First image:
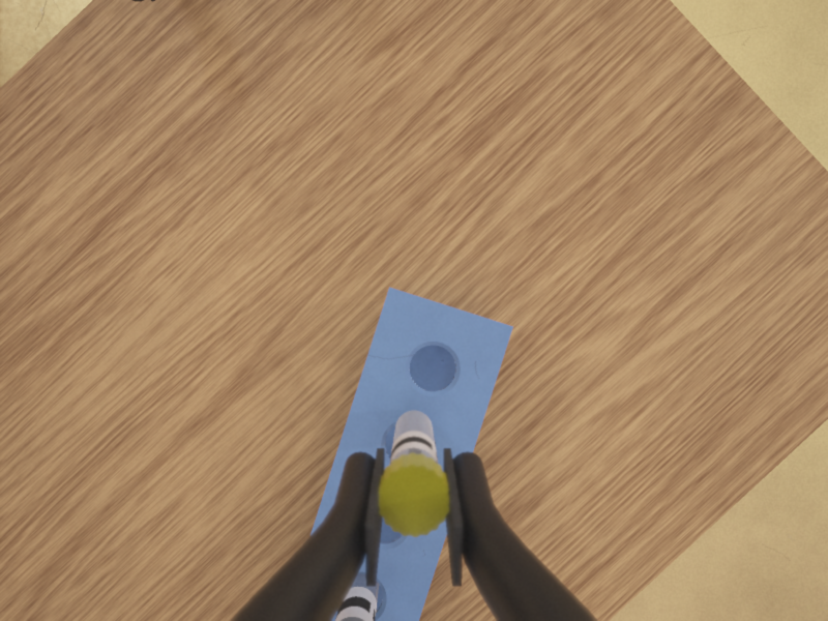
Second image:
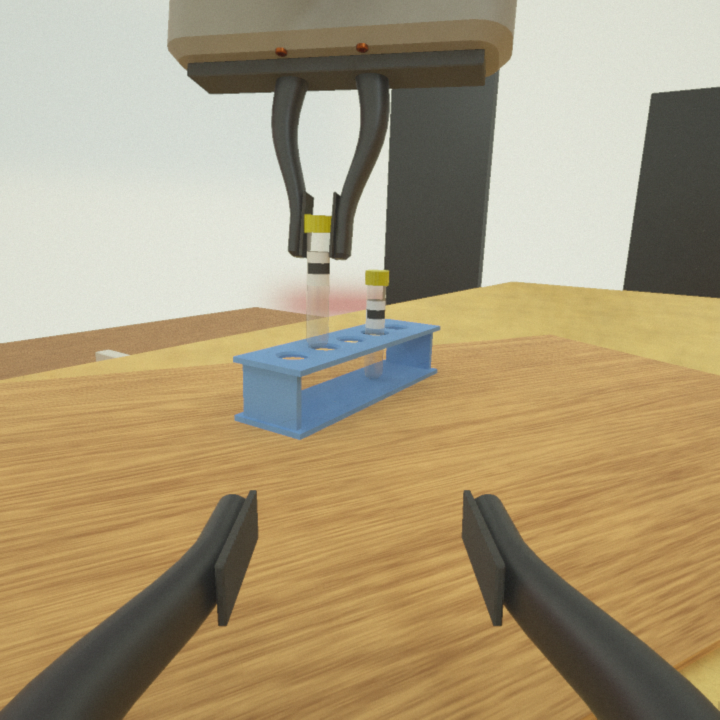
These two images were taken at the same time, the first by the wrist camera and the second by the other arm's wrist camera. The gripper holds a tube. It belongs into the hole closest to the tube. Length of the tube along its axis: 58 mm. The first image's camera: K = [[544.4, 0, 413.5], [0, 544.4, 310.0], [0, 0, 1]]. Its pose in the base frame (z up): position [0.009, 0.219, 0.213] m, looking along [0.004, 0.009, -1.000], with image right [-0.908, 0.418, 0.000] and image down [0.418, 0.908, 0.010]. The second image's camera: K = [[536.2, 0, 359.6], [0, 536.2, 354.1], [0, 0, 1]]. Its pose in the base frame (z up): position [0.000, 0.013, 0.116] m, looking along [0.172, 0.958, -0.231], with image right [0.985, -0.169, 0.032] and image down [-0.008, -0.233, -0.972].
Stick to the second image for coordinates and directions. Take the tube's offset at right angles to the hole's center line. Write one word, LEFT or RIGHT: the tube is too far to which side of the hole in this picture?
LEFT
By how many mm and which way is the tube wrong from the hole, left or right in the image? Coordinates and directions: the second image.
3 mm left
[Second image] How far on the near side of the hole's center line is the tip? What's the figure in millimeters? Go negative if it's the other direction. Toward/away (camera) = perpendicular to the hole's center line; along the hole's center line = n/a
5
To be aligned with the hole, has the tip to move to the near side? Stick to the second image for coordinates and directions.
No
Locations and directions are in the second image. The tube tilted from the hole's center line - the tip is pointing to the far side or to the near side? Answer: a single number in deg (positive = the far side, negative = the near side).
0
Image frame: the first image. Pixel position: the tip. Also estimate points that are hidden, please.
x=413, y=425
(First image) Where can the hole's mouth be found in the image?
x=408, y=445
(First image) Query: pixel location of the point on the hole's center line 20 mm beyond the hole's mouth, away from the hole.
x=407, y=467
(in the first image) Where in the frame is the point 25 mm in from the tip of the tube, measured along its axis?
x=413, y=449
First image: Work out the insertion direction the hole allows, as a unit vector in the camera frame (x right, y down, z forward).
[0.00, -0.01, 1.00]
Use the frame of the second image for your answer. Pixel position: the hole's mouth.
x=324, y=346
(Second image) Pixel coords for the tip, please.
x=317, y=348
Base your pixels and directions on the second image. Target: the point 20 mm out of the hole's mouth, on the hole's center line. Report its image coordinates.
x=325, y=303
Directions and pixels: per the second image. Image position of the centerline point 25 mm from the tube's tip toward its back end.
x=318, y=293
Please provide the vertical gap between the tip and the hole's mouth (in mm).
0
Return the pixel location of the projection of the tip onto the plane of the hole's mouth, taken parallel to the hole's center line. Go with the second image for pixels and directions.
x=317, y=348
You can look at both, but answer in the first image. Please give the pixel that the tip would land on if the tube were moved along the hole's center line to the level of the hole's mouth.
x=413, y=424
